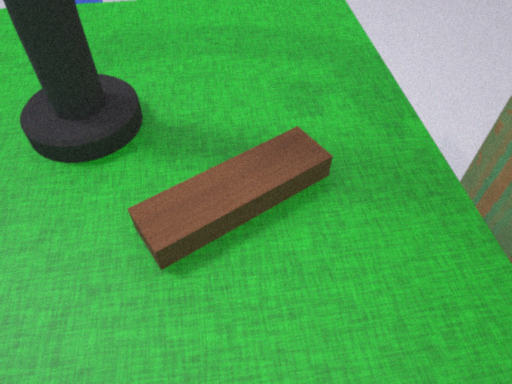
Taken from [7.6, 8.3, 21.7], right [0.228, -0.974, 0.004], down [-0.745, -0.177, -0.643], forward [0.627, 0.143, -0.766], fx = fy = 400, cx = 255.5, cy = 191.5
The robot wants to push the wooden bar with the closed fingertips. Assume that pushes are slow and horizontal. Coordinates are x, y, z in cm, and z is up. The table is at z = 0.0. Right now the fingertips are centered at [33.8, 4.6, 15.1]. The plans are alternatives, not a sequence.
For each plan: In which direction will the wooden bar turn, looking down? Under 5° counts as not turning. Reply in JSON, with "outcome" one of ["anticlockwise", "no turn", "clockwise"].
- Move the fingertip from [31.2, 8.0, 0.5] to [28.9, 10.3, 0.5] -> {"outcome": "no turn"}
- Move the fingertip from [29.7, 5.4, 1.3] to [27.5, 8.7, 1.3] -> {"outcome": "no turn"}
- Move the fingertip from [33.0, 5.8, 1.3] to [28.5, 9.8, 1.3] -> {"outcome": "no turn"}
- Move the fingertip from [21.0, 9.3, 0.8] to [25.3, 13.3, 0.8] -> {"outcome": "anticlockwise"}
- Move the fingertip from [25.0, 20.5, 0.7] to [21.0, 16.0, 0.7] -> {"outcome": "anticlockwise"}
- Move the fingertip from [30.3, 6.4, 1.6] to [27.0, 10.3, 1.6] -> {"outcome": "no turn"}
